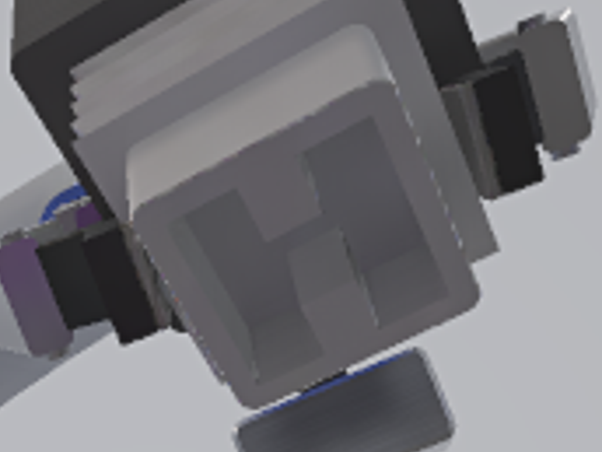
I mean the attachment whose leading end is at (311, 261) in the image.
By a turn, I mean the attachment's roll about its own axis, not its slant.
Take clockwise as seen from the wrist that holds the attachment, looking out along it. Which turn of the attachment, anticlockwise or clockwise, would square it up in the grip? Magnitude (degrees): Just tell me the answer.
9° anticlockwise
